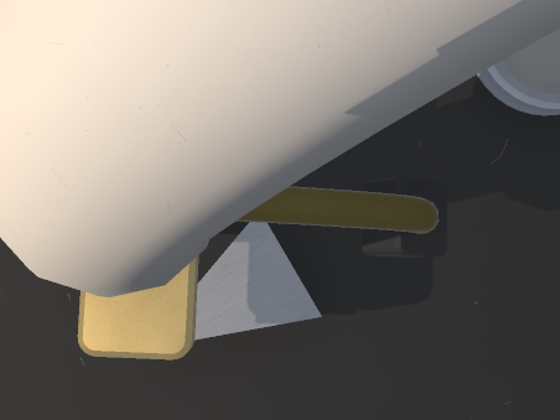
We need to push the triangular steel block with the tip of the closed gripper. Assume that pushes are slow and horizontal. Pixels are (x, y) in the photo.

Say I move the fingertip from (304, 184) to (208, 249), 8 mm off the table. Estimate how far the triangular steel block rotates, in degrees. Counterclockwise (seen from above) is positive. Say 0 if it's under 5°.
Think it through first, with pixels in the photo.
In the photo, it goes mostly left.
The center of mass is at (241, 291).
The push's line passes above the center of mass.
Pushing left, above the center of mass, turns it counterclockwise.
Answer: 49
